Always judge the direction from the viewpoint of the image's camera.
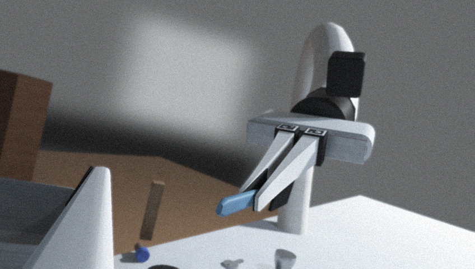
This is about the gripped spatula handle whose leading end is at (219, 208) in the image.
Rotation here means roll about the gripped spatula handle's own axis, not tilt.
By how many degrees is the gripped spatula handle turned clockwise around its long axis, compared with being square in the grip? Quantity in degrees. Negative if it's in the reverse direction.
9
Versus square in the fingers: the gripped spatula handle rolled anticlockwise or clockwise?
clockwise
